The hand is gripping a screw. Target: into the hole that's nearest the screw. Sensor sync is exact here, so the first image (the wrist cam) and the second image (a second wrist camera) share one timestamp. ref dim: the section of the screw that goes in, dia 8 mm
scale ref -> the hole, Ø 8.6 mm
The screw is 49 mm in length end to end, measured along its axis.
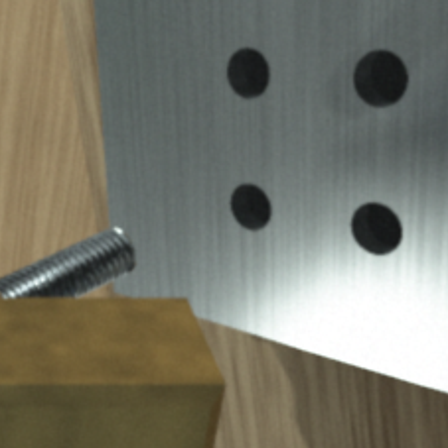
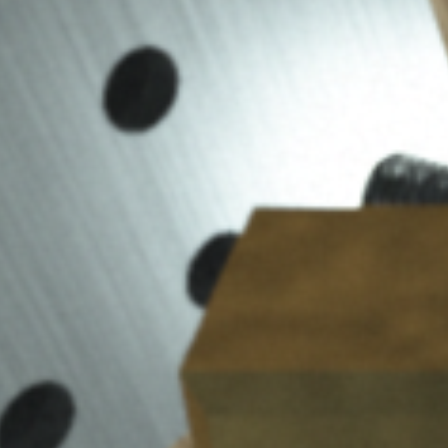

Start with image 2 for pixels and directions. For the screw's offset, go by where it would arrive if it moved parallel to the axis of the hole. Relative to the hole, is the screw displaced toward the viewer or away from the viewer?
Away from the viewer
